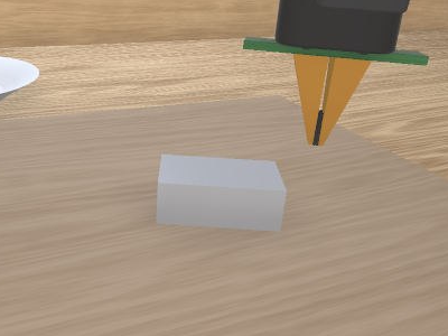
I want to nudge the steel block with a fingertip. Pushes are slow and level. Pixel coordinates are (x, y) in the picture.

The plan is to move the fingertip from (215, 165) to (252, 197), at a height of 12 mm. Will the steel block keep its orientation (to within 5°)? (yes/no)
no
